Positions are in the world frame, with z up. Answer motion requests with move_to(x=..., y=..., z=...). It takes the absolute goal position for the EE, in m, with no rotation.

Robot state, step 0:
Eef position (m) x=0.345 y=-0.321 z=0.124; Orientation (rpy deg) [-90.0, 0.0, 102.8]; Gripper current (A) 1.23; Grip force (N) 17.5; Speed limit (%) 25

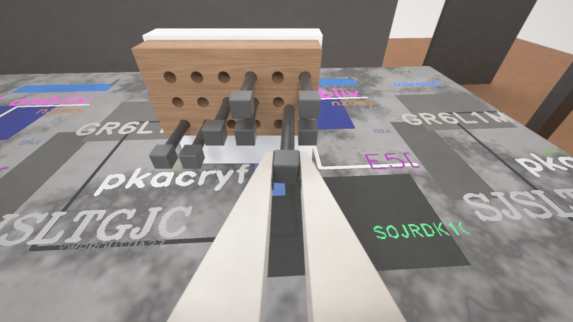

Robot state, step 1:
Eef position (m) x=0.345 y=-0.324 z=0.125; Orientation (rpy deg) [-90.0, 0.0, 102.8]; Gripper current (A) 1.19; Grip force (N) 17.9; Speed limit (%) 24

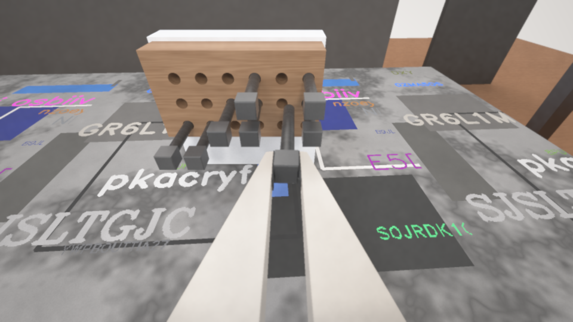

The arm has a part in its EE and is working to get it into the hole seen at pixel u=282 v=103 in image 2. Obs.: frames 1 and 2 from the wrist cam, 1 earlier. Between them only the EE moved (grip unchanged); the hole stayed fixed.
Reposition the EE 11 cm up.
move_to(x=0.345, y=-0.324, z=0.235)
